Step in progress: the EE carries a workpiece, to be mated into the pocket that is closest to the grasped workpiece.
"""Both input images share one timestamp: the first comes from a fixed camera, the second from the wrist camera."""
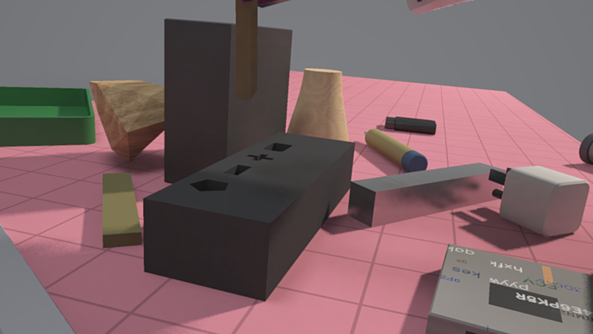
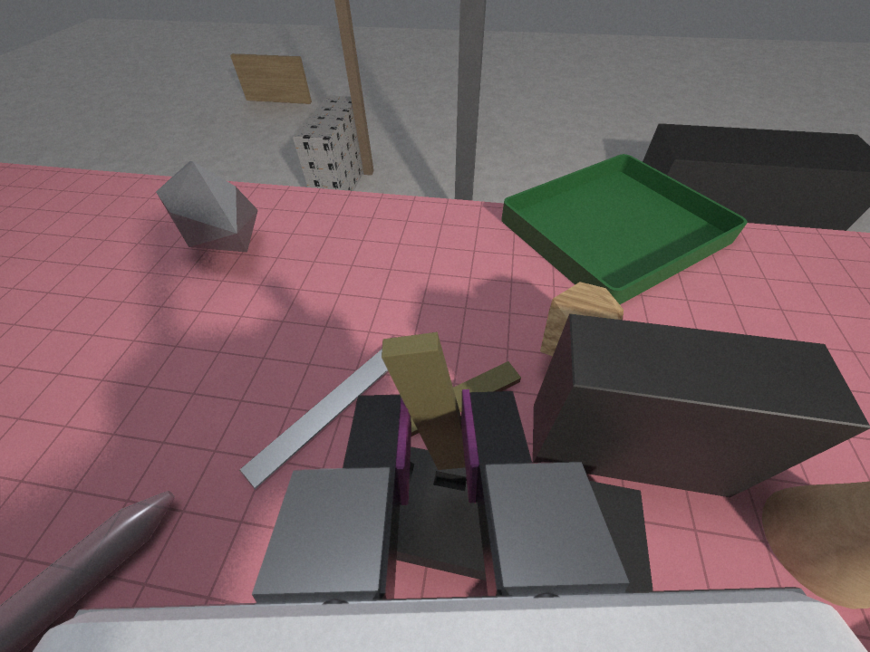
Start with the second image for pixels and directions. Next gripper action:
Swing the workpiece's tail end 9° right, pivoting on its tip. Twist it 13° clockwise, as seen from its tail end. Shift the workpiece 1.6 mm left and 2.0 mm away from the camera. Then slide it straight in.
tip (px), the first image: (247, 94)
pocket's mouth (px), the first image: (237, 169)
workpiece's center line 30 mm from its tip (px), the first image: (247, 18)
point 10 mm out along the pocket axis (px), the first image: (238, 146)
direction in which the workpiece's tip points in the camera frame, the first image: [-0.04, 0.91, 0.42]
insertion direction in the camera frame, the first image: [-0.07, 0.96, 0.27]
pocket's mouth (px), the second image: (450, 480)
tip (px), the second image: (454, 461)
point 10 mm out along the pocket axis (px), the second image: (450, 473)
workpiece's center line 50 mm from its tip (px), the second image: (432, 403)
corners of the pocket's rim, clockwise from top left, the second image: (435, 470), (467, 476), (464, 491), (433, 484)
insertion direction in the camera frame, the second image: [0.01, 0.63, 0.78]
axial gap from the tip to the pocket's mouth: 31.8 mm
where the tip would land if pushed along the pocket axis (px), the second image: (453, 485)
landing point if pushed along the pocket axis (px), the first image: (243, 169)
